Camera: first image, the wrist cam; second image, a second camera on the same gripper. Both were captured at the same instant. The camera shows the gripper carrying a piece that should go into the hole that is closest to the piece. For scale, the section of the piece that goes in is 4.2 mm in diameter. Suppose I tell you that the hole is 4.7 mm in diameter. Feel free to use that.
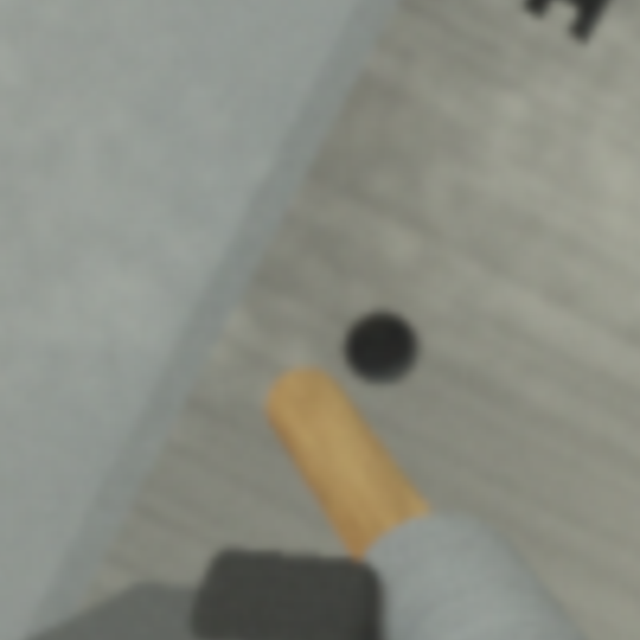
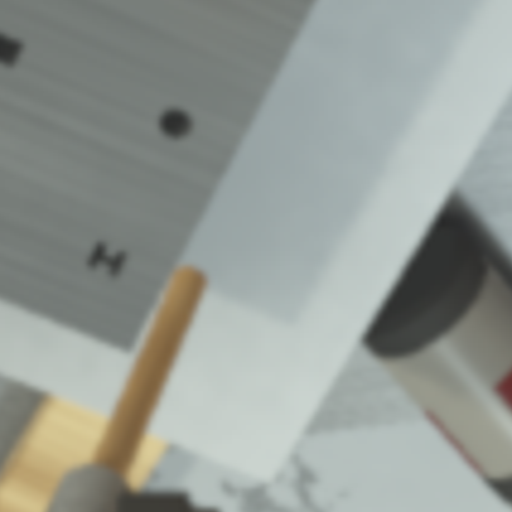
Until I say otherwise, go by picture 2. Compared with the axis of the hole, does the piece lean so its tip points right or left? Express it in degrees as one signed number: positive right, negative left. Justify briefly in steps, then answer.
Tip at [190, 280]
30 mm back along its center line: [123, 437]
If it were straight, that would be at [156, 445]
The difference has a component of 34.7 px left
At about 9.55 px/mm, that's 34.7 / 9.55 = 3.6 mm
Its tail end leans asin(3.6 / 30) = 7° that way, so its tip points right
Final answer: 7
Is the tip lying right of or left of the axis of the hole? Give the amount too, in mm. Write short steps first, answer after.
Tip at [190, 280], hole at [175, 123]
Gap along the axis ≈ 32.8 mm
Pushed straight in, it lands at [218, 140]
Its miss has a component of 45.4 px right
Scale that way ≈ 7.41 px/mm
Offset = 45.4 / 7.41 = 6.1 mm
Final answer: 6.1 mm right
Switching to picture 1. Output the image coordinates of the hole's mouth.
[381, 348]
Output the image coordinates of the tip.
[305, 406]
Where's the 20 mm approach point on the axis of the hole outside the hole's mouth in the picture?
[398, 409]
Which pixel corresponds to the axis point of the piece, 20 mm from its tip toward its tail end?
[366, 496]
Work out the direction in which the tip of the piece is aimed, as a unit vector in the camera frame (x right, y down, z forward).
[-0.24, -0.25, 0.94]
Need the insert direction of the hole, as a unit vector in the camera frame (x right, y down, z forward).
[-0.12, -0.22, 0.97]
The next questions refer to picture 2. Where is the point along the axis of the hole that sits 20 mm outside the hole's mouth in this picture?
[155, 203]
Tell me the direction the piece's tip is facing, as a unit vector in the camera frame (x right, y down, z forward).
[0.23, -0.46, 0.86]
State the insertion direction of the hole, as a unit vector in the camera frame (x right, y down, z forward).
[0.11, -0.49, 0.87]
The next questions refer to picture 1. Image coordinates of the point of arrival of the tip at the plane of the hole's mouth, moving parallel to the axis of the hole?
[291, 305]
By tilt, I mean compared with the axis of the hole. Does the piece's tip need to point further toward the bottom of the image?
Yes
